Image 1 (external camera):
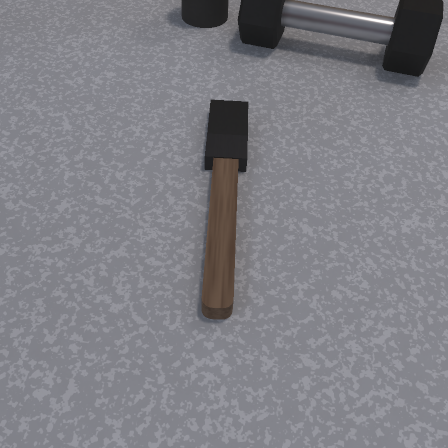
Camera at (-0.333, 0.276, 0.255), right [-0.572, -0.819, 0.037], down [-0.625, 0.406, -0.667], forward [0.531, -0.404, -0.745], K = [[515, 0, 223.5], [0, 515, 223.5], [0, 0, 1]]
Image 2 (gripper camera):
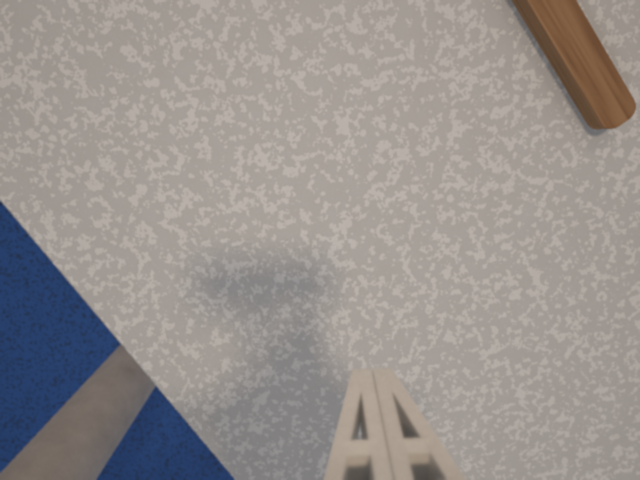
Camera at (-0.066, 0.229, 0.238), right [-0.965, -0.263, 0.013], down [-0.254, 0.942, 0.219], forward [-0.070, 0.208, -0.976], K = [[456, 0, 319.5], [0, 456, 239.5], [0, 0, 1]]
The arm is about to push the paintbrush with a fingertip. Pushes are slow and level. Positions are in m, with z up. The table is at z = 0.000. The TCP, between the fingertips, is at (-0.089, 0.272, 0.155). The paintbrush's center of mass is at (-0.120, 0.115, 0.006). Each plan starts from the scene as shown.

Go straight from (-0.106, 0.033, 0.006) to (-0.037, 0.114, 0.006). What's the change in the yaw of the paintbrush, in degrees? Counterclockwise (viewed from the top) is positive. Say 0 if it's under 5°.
34

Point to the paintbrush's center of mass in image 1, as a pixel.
(224, 178)

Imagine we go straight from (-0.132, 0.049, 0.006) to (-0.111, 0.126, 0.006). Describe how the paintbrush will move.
It slides, and turns counterclockwise by about 15° (seen from above).

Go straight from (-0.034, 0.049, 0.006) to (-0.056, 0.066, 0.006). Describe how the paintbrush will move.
It slides along with almost no turn.
